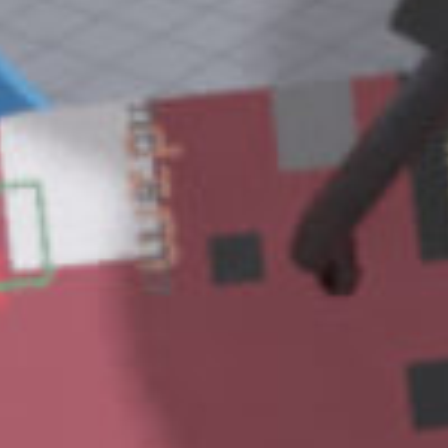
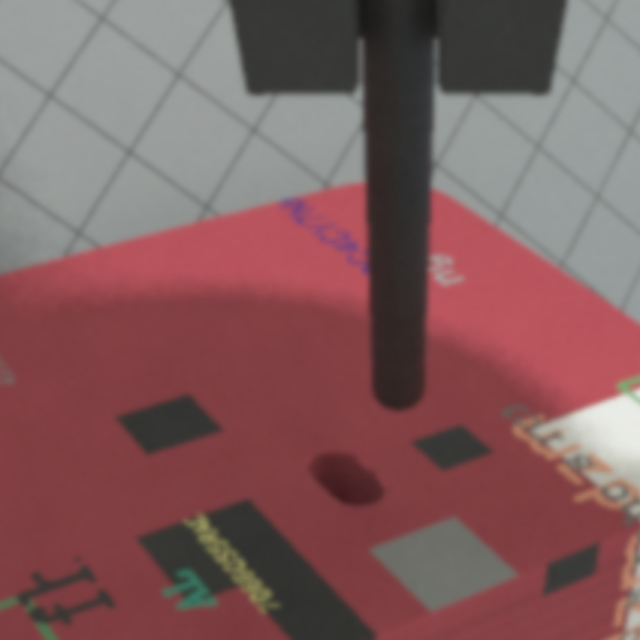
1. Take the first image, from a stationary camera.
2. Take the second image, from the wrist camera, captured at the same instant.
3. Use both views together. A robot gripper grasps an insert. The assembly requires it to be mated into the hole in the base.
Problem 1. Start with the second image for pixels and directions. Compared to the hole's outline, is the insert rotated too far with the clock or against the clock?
with
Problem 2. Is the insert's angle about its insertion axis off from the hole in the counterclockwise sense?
No.
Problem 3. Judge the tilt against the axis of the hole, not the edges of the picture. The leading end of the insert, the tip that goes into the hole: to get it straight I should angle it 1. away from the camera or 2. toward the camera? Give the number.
2
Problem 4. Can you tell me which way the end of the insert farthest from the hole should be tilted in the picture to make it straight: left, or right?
Right
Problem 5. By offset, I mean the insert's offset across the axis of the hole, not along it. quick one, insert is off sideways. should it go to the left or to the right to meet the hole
to the left
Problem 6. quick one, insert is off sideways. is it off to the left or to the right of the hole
to the right
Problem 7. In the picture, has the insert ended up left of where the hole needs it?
No
